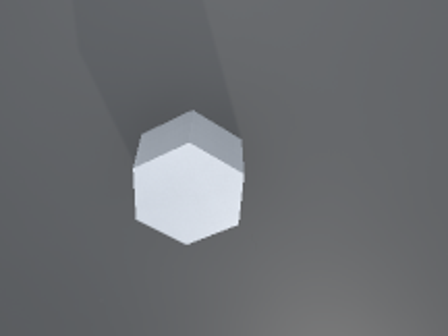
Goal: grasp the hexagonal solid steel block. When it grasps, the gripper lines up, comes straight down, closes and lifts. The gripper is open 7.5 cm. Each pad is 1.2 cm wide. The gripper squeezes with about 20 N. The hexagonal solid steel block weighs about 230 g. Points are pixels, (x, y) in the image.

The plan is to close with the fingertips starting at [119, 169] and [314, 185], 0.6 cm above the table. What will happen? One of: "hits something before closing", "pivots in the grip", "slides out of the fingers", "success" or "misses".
success
